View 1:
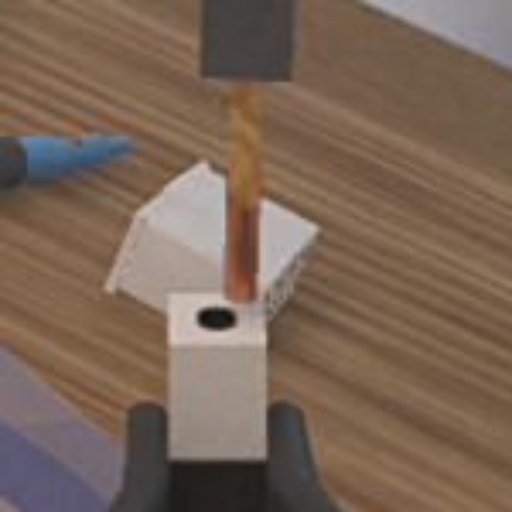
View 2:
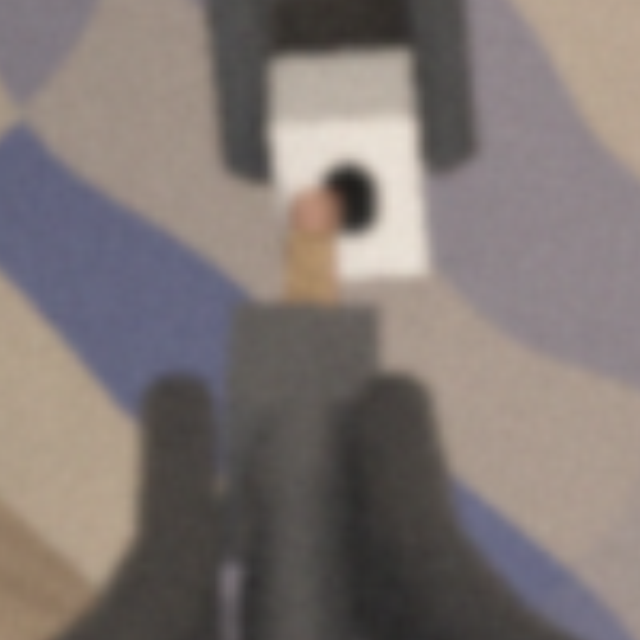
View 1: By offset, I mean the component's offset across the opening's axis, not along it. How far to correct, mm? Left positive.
2 mm

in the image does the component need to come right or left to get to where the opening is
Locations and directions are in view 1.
left

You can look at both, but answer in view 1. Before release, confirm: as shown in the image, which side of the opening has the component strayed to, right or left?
Right
